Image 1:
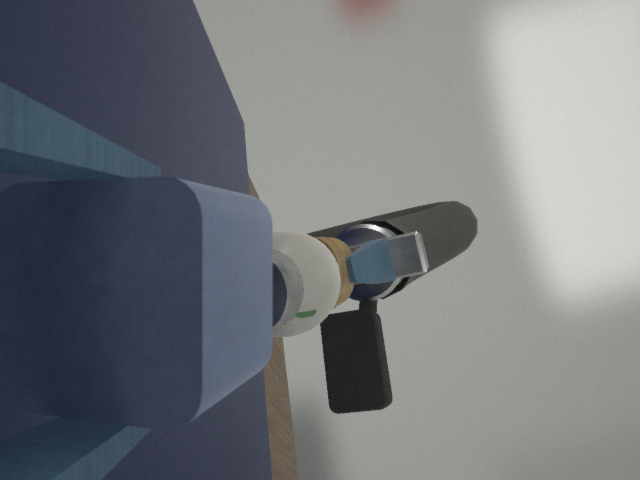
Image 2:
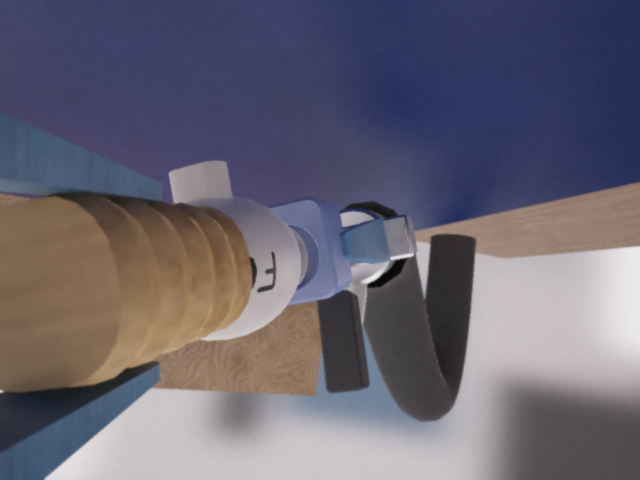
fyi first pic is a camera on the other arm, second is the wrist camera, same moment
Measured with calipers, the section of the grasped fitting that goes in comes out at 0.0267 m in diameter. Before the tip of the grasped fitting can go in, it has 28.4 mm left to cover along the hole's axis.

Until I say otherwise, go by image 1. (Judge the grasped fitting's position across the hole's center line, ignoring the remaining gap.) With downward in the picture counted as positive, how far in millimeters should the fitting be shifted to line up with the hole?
-5.0 mm
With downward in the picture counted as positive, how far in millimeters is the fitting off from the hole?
+5.0 mm
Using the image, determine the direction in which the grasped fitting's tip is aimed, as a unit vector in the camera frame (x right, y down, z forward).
[-0.27, 0.00, -0.96]
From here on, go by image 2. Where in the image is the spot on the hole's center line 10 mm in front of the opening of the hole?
(279, 258)
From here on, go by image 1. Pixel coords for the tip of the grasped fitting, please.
(247, 293)
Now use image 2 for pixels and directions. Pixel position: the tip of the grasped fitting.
(273, 259)
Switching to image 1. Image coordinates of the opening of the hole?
(195, 286)
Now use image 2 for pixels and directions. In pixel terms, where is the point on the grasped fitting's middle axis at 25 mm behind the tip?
(243, 263)
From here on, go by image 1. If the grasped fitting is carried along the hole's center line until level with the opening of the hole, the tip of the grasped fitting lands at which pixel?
(196, 308)
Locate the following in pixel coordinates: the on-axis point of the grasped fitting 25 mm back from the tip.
(277, 285)
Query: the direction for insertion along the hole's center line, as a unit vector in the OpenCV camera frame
[-0.27, 0.00, -0.96]
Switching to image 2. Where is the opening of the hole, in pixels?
(287, 257)
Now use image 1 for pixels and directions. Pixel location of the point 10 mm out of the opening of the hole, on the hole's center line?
(216, 282)
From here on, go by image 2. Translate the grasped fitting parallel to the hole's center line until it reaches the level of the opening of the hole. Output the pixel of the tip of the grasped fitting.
(298, 255)
